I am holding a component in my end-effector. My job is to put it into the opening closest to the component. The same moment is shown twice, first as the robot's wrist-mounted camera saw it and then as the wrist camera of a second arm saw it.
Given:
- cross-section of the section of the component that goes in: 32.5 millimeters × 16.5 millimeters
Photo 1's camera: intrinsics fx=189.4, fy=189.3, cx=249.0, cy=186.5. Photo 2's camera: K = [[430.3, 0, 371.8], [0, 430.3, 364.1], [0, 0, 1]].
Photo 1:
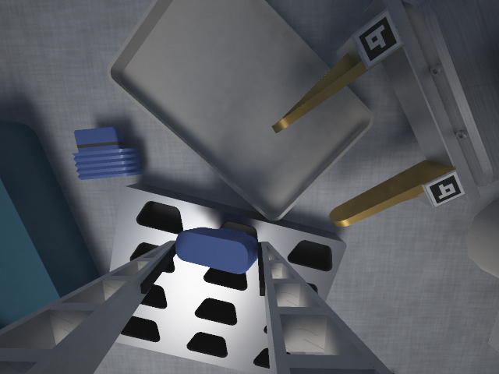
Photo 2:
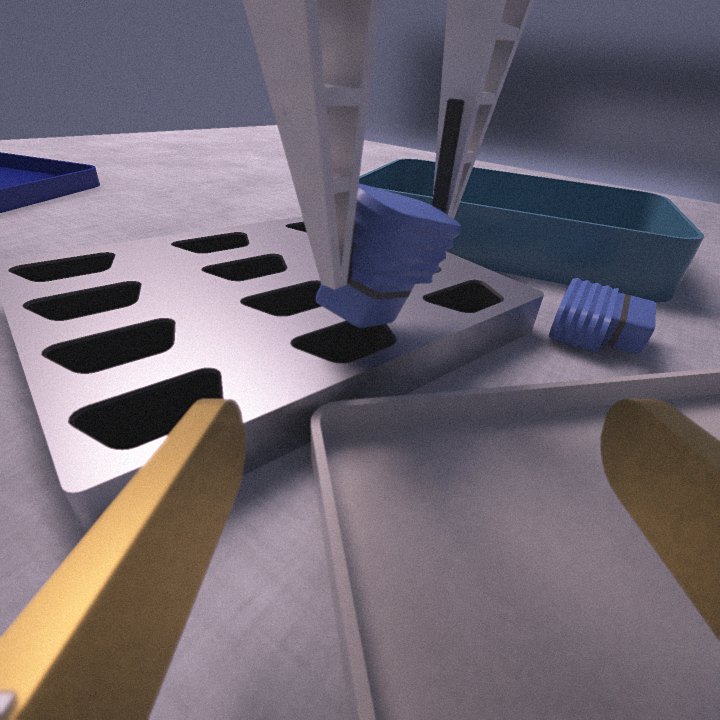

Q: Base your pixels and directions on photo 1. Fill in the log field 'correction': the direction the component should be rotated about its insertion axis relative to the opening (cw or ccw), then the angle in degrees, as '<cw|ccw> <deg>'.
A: cw 9
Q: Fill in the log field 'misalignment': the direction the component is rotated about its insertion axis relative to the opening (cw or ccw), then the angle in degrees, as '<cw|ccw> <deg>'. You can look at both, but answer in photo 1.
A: ccw 9
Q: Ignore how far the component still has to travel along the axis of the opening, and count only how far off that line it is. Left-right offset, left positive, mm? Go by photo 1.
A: 4 mm
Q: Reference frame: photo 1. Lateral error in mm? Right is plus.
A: -4 mm
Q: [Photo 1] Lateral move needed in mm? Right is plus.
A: 4 mm
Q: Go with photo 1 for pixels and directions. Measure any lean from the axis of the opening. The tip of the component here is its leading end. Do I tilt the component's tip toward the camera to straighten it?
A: Yes.
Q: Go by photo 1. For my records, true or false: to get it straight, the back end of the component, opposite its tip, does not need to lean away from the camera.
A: False
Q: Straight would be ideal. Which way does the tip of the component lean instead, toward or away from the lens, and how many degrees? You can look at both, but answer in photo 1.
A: Away from the lens, 13°
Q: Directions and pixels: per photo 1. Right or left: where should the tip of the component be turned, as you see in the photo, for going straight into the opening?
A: left
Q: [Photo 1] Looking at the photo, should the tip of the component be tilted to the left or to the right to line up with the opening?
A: To the left.
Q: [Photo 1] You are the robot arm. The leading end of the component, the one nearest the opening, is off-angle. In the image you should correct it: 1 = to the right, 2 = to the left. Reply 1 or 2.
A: 2
